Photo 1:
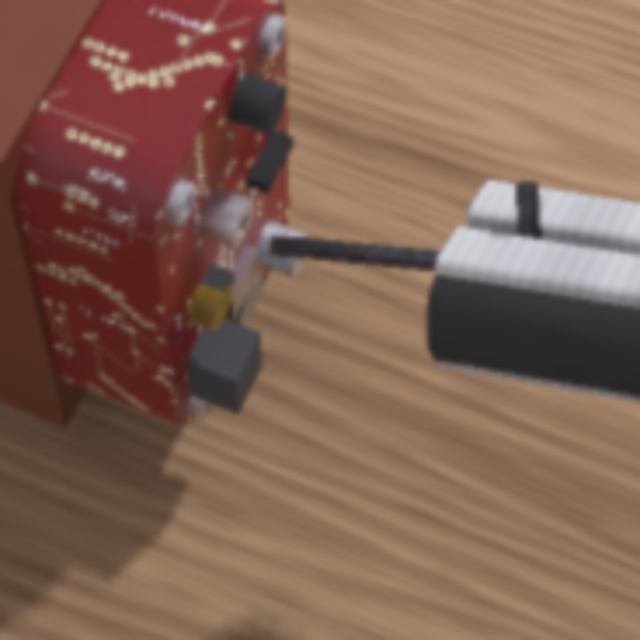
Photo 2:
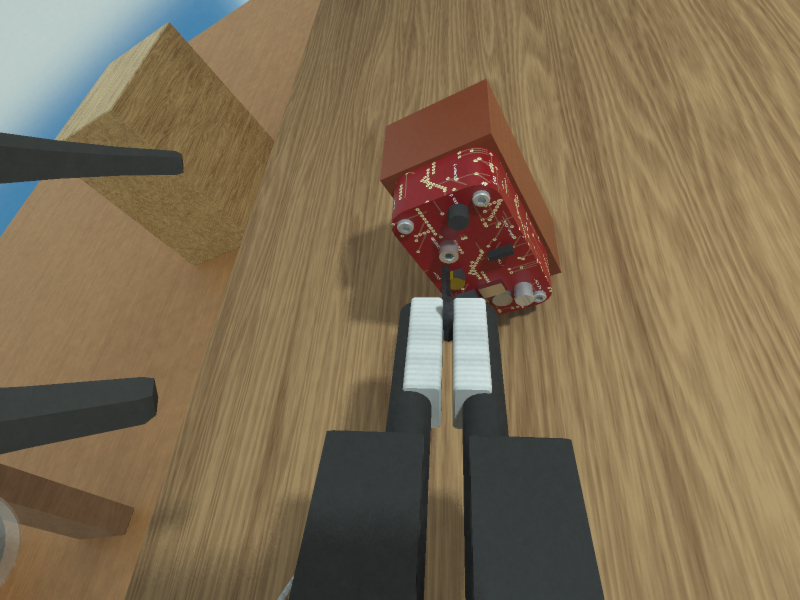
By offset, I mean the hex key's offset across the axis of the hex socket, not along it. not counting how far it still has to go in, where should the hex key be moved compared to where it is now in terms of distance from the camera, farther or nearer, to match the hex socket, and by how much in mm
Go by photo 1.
farther, 0.6 mm

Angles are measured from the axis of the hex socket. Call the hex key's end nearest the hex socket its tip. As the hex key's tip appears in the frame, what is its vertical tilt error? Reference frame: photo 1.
Tip tilted down

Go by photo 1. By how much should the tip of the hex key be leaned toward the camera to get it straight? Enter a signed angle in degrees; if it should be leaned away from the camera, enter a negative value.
9°

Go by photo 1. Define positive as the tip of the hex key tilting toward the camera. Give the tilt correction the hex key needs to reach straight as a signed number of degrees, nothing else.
9

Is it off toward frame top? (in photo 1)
No

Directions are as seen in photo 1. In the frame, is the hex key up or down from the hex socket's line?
It's down from the line in the frame.

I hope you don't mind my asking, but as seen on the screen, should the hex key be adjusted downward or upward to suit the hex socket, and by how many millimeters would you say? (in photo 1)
Upward, 1.1 mm
